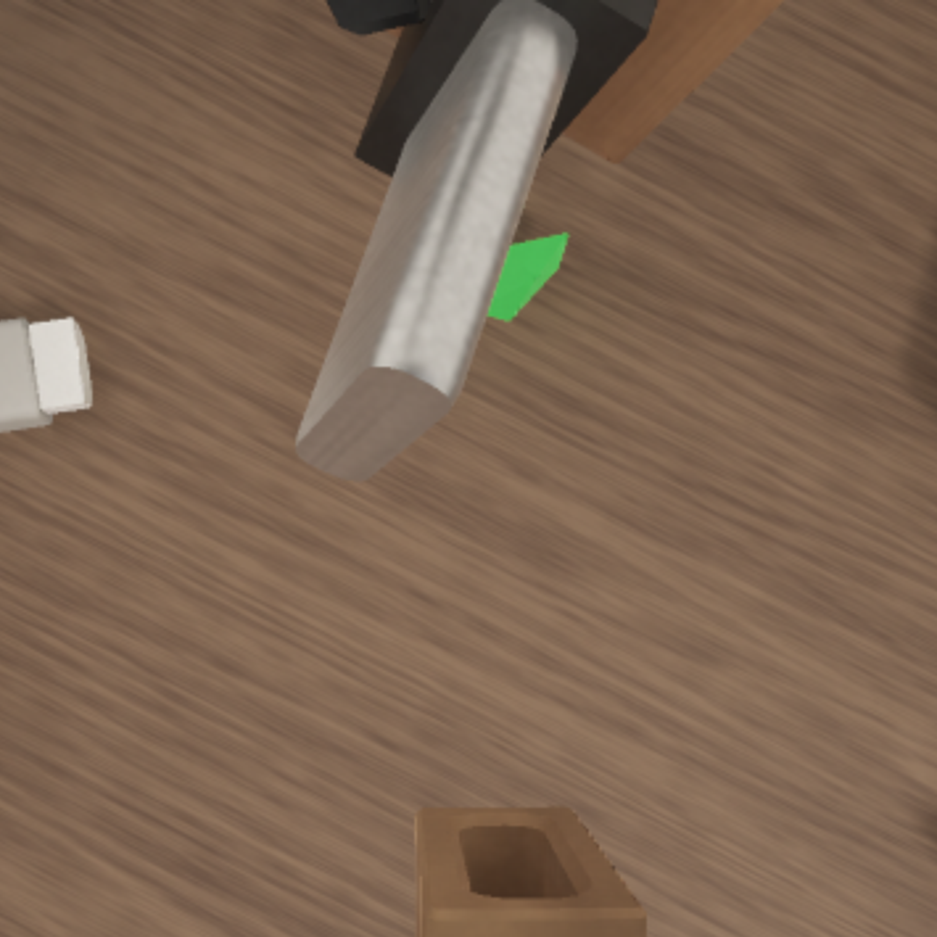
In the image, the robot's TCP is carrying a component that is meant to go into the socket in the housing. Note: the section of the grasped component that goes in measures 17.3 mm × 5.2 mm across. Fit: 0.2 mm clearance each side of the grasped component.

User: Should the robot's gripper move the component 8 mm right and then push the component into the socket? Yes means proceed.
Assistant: No. Tilt the component's tail end 17.4° left and 20.7° towards the camera, pivoting on its tip. Turn it 18.4° clockwise, as seen from its tail end. Then make that move, and guide it straight in.
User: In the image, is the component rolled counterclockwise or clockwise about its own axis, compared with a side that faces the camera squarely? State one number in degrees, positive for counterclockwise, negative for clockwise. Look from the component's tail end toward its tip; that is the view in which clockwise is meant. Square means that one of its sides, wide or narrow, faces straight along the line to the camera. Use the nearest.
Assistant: 11.7
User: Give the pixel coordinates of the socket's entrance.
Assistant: (512, 849)
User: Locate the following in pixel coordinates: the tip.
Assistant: (366, 430)
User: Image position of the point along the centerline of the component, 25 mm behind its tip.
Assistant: (492, 75)
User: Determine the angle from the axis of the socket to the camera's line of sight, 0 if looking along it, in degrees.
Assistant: 75.3°
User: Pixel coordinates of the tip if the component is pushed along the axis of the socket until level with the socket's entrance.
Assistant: (370, 847)
